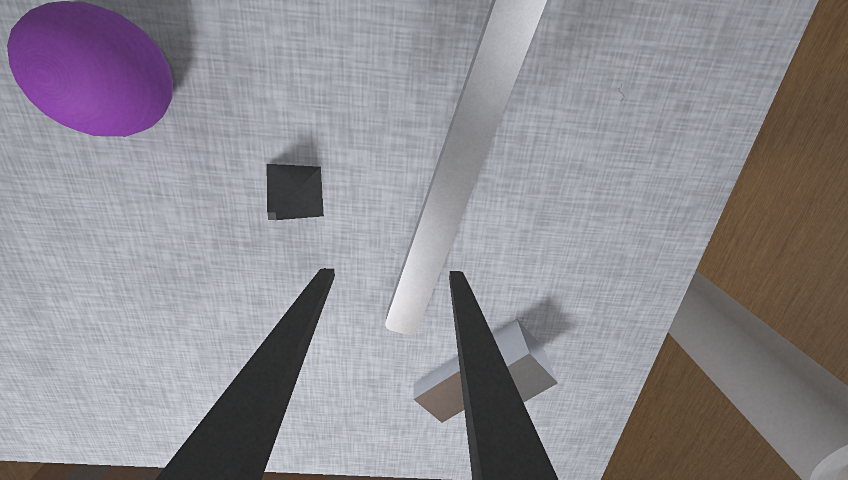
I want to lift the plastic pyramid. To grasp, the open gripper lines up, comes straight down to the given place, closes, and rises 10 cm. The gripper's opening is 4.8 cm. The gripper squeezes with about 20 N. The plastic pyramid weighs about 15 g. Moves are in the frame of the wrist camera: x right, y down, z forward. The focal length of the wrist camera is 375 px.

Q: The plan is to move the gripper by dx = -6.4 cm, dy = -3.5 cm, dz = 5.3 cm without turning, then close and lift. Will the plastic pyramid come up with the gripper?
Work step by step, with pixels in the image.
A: Open fingertips: (242, 200) and (329, 202)
Their height above the table: 2.3 cm
Way in: clear.
The fingers overlap it by 1.9 cm from their tips.
Width at the pads: 1.6 cm
Once gripped, the pads press on it about 20° from head-on.
Weight: about 15 g
Center of mass: (290, 197), 0.1 cm horizontally from the middle of where it's gripped
The pads can hold that.
Answer: Yes

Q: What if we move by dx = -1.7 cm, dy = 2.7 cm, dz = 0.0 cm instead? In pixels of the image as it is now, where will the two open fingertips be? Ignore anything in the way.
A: (293, 336) and (408, 338)

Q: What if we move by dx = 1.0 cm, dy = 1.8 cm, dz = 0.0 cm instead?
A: (358, 315) and (473, 317)
